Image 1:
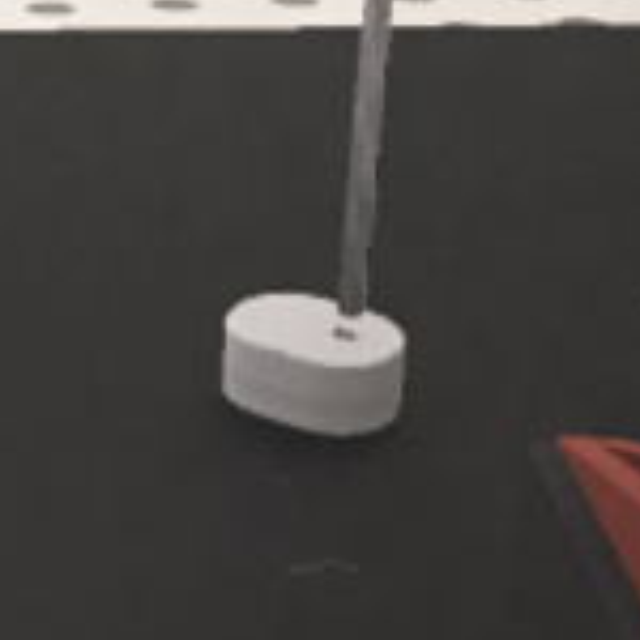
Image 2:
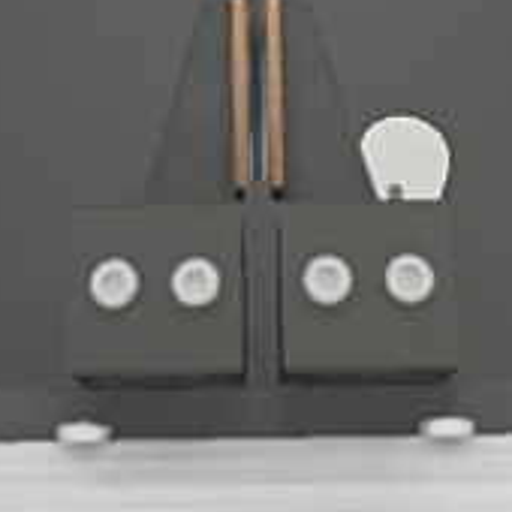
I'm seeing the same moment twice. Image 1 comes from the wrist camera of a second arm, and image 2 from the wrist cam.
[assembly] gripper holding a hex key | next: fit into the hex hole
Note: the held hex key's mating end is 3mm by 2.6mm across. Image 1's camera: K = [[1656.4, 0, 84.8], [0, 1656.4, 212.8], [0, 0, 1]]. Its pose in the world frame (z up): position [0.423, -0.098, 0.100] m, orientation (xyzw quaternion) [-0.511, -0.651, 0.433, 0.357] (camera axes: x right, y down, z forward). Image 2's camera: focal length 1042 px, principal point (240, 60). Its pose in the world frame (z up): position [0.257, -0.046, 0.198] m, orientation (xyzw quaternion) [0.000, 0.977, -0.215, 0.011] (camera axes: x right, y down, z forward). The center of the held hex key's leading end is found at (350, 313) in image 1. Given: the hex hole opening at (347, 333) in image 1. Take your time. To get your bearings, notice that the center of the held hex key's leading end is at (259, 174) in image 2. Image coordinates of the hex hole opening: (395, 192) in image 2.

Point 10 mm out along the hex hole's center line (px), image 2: (401, 175)
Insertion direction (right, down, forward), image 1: [-0.02, 0.93, 0.37]
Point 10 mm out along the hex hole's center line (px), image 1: (353, 260)
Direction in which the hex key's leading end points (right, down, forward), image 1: [-0.02, 0.93, 0.37]
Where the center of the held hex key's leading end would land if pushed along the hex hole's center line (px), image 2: (259, 198)
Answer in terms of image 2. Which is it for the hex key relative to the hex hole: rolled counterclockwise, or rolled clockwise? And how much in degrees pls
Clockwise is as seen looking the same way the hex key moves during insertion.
Unclear from this view: probably between 3° counterclockwise and 46° counterclockwise. I'd look again from closer, or from another side.
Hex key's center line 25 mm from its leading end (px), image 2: (257, 121)
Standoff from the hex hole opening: 14.5 mm
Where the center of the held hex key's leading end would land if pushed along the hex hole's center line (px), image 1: (339, 432)
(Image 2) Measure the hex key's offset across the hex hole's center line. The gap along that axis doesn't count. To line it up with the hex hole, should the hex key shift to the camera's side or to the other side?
the other side
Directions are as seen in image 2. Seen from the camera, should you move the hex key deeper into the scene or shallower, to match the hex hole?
Deeper
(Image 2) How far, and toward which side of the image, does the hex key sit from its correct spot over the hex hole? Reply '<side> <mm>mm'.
left 24.8mm
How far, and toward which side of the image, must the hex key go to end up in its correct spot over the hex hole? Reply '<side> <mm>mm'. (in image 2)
right 24.8mm
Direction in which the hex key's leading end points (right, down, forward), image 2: [0.02, 0.42, 0.91]
